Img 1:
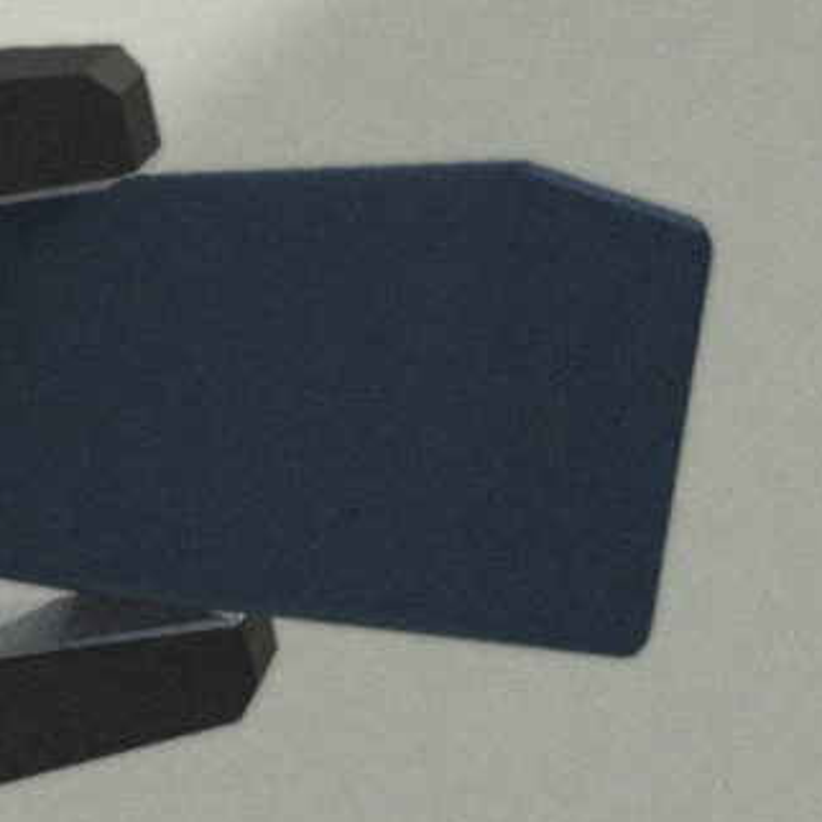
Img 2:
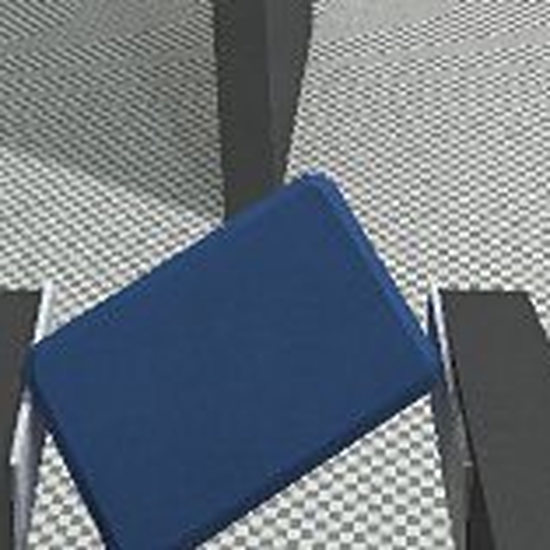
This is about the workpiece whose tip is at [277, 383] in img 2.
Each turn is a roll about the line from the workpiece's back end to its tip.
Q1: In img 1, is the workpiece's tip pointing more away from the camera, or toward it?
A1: toward

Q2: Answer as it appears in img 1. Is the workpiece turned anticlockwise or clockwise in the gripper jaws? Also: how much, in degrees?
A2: 30.8 deg clockwise

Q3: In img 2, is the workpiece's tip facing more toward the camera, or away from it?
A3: away
